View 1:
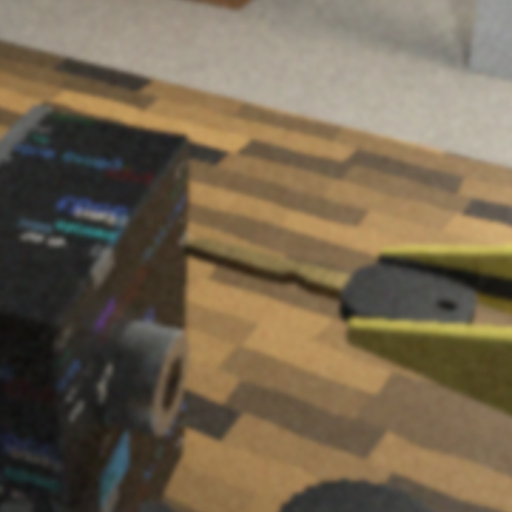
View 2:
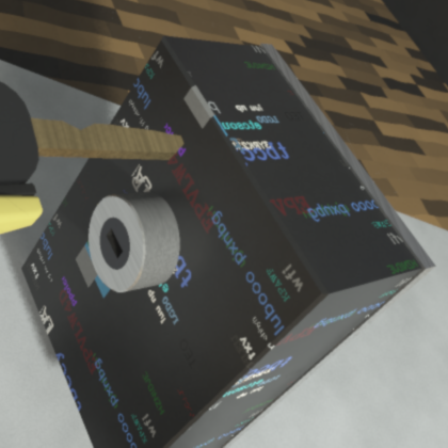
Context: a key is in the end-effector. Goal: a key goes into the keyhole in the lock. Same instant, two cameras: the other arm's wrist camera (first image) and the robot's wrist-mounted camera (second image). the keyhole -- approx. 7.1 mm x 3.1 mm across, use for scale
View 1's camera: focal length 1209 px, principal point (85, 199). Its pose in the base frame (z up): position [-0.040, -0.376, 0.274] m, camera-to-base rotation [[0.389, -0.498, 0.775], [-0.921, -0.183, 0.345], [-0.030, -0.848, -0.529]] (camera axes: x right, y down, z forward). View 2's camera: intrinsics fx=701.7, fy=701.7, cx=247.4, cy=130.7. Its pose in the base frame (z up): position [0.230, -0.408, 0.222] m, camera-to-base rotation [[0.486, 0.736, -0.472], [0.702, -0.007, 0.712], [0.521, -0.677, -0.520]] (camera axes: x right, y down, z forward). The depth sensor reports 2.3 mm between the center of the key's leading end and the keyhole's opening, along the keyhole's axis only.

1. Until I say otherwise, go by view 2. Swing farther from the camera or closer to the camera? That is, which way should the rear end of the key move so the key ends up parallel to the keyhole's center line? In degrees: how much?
closer, 3°
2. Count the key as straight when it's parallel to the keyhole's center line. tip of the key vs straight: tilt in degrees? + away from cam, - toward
-3°
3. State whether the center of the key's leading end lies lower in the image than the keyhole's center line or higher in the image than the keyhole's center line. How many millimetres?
higher, 21.3 mm
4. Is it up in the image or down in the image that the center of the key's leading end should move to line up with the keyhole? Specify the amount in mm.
down, 21.3 mm
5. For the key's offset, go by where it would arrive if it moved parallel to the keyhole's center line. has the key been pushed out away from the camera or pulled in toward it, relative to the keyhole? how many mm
pulled in toward the camera, 30.2 mm
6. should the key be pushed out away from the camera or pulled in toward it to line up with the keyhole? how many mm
pushed out away from the camera, 30.2 mm
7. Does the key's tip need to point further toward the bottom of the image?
No
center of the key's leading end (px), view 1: (185, 246)
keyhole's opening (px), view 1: (172, 384)
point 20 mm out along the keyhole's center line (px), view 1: (260, 406)
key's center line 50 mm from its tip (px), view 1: (431, 310)
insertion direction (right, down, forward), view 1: [-0.92, -0.18, 0.34]
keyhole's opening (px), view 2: (114, 243)
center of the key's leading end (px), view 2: (179, 143)
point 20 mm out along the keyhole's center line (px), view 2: (39, 254)
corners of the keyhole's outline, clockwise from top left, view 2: (111, 227), (123, 251), (117, 259), (106, 235)
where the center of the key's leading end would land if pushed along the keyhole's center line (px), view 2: (187, 143)
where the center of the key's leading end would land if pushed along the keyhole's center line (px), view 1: (174, 244)
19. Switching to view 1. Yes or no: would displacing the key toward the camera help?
No
